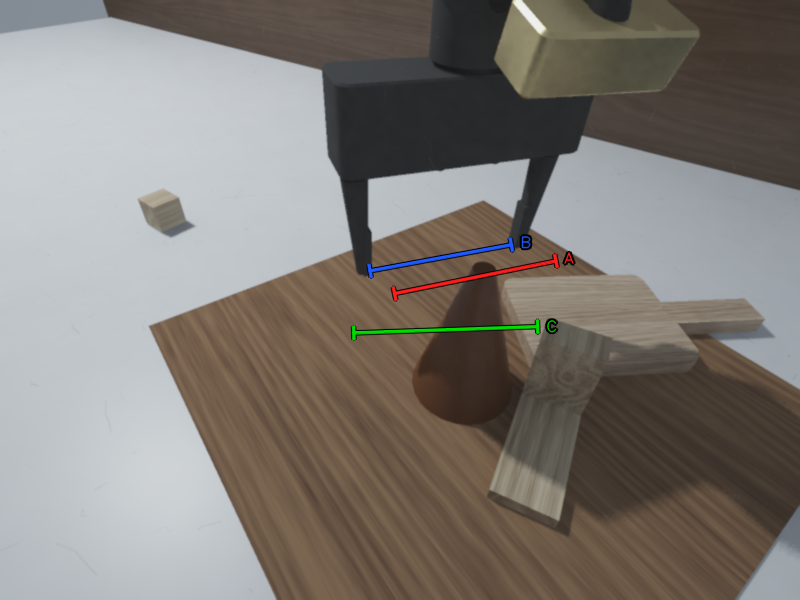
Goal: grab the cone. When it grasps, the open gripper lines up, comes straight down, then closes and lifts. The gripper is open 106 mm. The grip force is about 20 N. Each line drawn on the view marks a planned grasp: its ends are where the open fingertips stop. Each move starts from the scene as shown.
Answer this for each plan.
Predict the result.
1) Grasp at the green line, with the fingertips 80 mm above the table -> The fingers miss it, and close on air.
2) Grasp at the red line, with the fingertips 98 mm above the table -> It's held firmly, and lifts cleanly.
